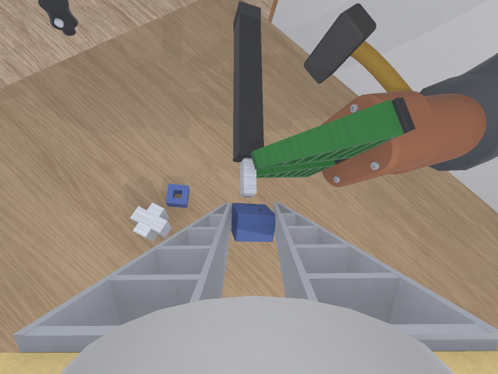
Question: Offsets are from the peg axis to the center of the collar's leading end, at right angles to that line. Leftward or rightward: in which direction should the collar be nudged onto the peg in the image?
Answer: Leftward
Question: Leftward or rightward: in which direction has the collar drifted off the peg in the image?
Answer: Rightward
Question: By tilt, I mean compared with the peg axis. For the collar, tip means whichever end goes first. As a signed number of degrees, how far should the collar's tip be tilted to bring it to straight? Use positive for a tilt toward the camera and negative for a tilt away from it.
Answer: -24°
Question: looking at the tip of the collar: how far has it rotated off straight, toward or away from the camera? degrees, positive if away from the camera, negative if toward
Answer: -24°
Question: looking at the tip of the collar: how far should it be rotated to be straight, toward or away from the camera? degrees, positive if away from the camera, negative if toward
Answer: +24°
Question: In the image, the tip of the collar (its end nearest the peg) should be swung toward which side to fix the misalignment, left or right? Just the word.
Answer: left
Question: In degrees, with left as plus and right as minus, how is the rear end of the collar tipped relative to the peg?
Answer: +8°
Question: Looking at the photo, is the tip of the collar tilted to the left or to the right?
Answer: To the right.
